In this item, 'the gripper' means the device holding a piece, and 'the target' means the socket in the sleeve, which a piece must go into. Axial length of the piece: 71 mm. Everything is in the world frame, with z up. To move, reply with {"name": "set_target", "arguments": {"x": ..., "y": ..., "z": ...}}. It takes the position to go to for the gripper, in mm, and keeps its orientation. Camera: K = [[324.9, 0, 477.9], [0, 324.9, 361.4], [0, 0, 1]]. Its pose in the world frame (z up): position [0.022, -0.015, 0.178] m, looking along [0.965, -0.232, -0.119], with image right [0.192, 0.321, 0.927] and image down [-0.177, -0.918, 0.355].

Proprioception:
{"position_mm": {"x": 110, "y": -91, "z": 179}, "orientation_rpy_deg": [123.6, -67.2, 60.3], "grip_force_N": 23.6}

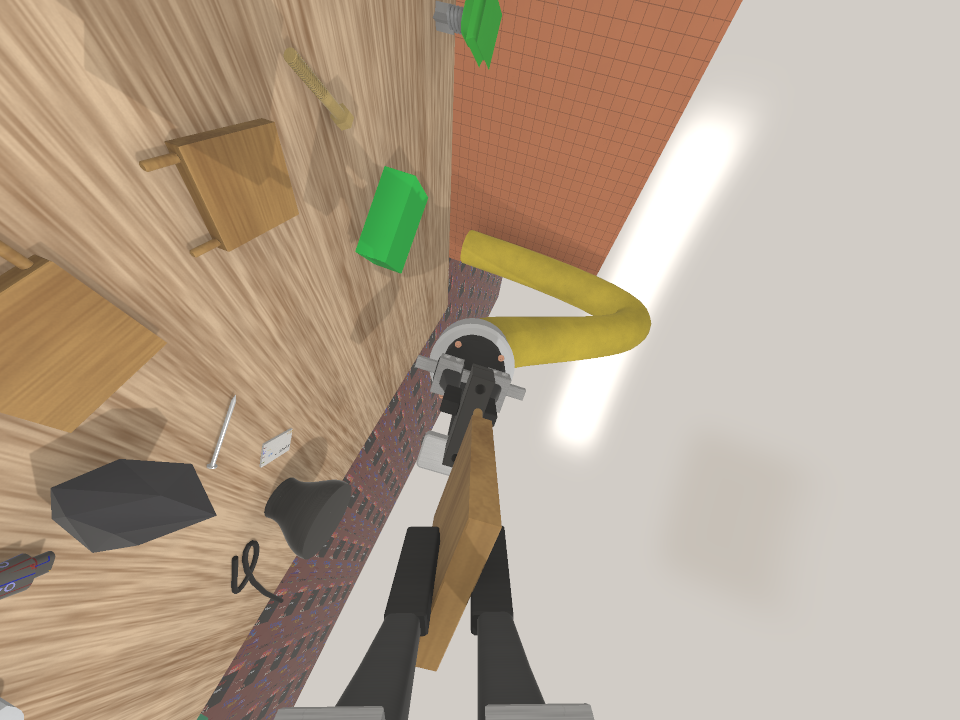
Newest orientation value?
[123.6, -67.2, 60.3]

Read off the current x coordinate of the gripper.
110

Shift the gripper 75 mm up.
{"name": "set_target", "arguments": {"x": 110, "y": -91, "z": 254}}

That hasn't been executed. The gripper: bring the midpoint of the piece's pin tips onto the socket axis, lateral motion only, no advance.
{"name": "set_target", "arguments": {"x": 110, "y": -87, "z": 179}}
